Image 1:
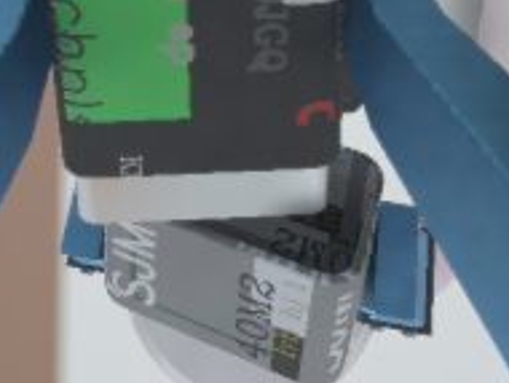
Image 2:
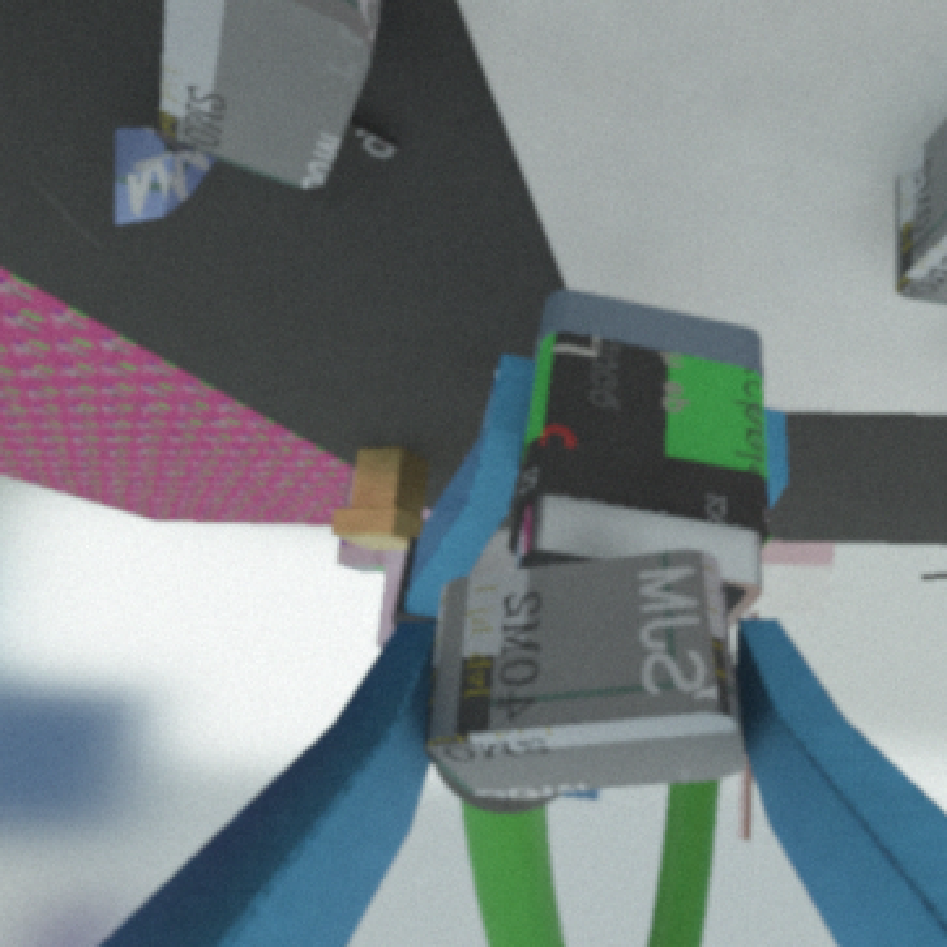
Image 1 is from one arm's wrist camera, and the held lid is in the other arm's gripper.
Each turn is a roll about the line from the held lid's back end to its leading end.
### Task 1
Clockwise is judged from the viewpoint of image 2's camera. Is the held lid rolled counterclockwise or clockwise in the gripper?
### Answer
counterclockwise

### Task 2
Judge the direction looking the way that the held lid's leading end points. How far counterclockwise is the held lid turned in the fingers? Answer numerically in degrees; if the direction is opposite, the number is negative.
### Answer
12

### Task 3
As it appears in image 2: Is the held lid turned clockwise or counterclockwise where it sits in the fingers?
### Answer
counterclockwise

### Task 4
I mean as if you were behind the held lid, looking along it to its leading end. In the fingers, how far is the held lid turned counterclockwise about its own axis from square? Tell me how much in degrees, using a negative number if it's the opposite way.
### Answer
12
